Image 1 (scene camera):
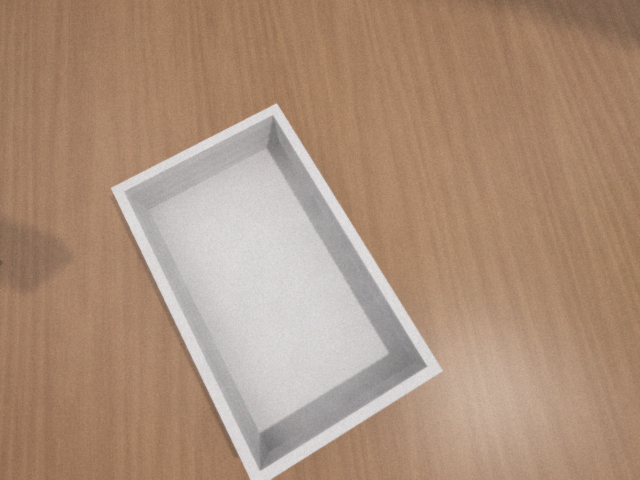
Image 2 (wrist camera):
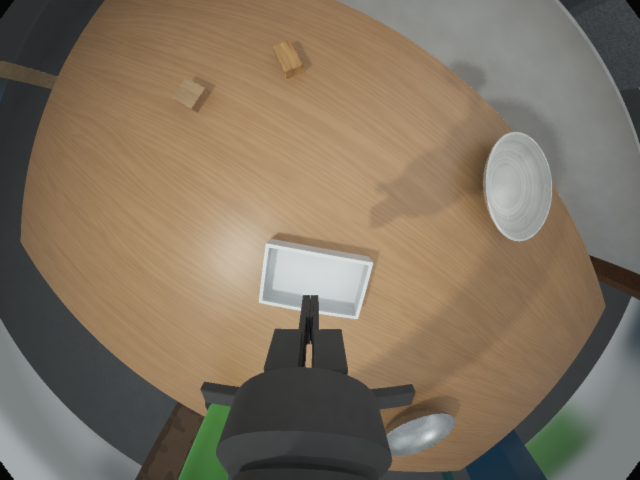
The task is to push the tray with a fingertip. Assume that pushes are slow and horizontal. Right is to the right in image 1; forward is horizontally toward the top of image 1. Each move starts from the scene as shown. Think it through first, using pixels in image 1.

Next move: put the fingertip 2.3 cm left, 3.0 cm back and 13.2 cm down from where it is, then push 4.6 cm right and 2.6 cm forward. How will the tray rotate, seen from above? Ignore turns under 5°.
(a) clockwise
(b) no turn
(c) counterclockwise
Center of mass: [272, 280]
Path: [158, 402] to [274, 335]
Looking along the push, its line passes 2.0 cm right of the center of mass.
Pushing on the right turns it counterclockwise.
Answer: c

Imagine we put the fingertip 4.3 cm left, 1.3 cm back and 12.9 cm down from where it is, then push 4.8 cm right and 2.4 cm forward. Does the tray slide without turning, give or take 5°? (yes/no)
Center of mass: [272, 280]
Path: [112, 358] to [234, 299]
The line of the push goes through the center of mass.
That leaves almost no lever to turn it.
Answer: yes
